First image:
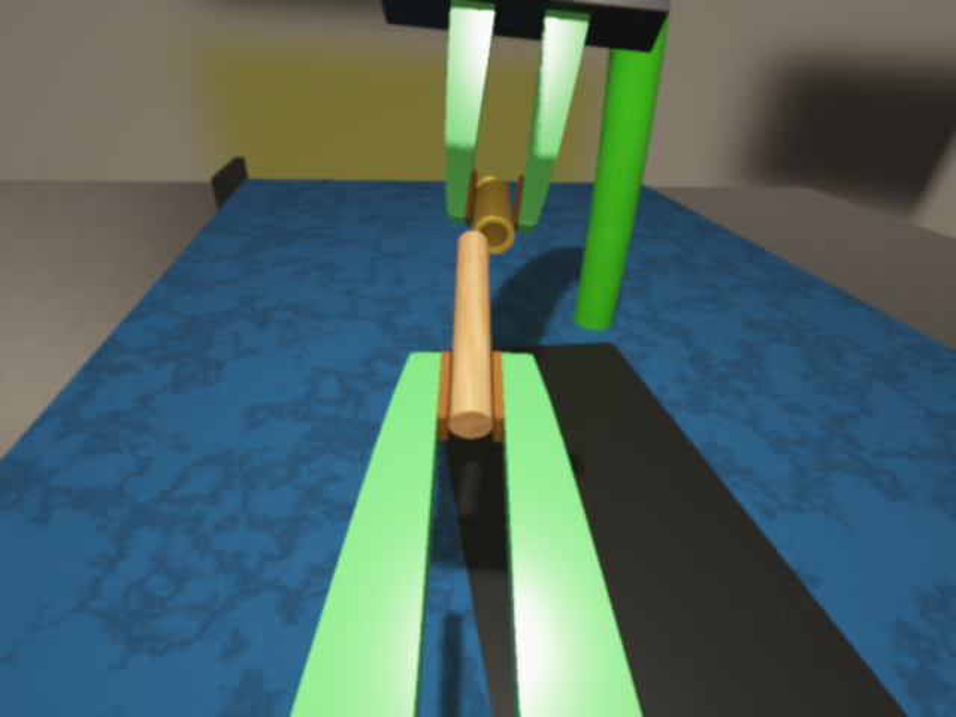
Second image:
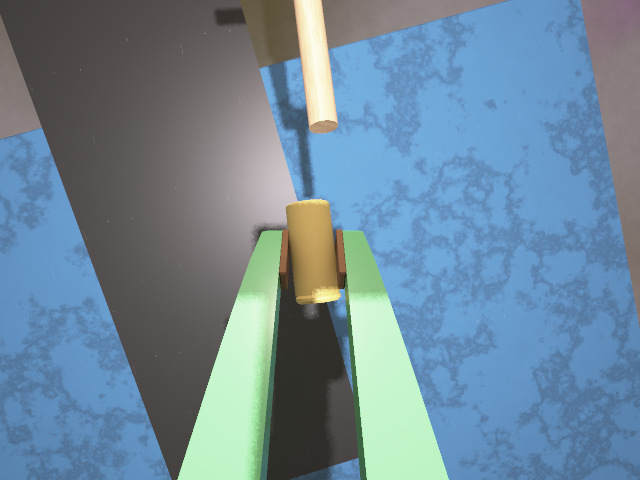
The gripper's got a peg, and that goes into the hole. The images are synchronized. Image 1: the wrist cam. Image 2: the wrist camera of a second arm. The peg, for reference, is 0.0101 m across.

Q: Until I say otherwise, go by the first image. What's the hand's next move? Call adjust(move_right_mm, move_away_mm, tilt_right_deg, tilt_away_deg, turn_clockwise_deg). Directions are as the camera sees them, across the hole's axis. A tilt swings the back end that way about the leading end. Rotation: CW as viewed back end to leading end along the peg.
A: adjust(7.5, 11.7, 0, 0, 0)
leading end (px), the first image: (472, 244)
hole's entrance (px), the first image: (493, 236)
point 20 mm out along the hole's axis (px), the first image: (495, 266)
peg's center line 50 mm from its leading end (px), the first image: (471, 347)
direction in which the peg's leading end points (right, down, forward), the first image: [0.00, -0.71, 0.71]
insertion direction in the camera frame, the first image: [0.00, -0.71, 0.71]
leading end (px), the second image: (323, 127)
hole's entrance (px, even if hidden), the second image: (307, 204)
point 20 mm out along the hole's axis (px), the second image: (301, 153)
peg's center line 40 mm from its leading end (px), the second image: (310, 21)
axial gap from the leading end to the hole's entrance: 24 mm
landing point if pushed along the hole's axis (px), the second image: (332, 194)
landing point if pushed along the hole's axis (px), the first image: (473, 209)
